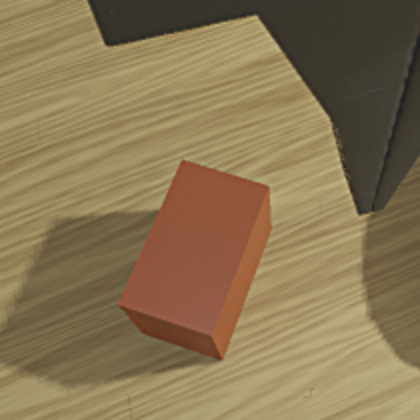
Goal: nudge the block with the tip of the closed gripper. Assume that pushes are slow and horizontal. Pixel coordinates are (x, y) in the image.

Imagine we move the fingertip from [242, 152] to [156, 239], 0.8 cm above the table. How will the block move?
It slides, and turns counterclockwise by about 40° (seen from above).
